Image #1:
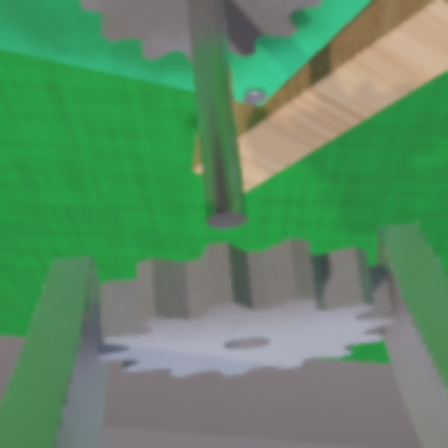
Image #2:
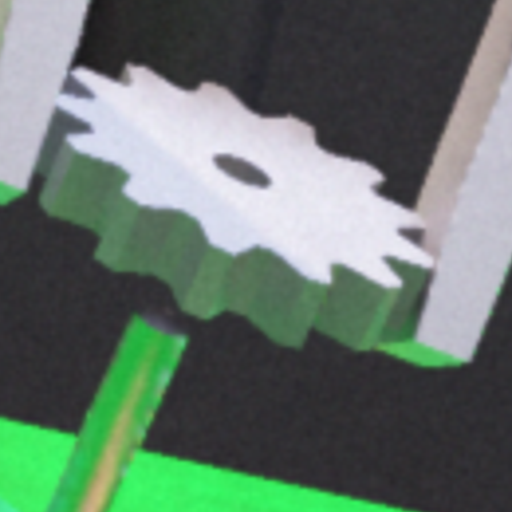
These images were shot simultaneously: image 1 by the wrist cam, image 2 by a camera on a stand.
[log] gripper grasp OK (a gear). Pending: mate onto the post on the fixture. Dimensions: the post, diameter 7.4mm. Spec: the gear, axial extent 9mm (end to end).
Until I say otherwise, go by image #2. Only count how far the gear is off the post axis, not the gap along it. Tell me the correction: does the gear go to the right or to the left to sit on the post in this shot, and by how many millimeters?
To the left, 1.5 millimeters

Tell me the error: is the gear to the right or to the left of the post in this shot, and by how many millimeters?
To the right, 1.5 millimeters
